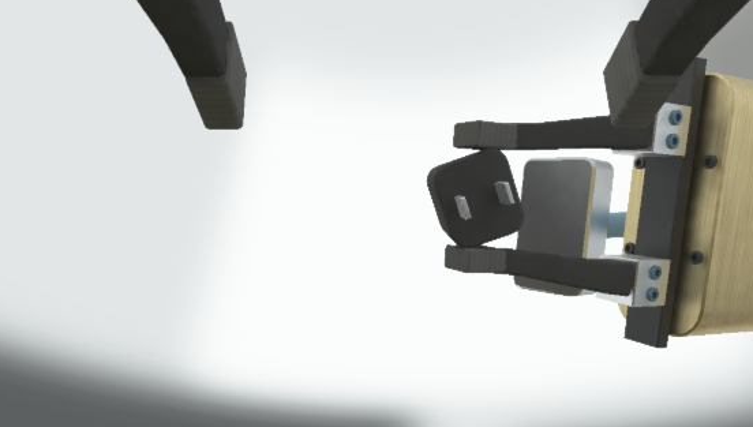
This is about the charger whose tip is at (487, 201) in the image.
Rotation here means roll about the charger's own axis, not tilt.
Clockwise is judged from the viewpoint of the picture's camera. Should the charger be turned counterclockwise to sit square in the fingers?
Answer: No
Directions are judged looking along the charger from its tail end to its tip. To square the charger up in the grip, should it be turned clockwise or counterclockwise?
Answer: Counterclockwise
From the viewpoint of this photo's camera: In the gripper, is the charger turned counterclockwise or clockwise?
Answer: Counterclockwise
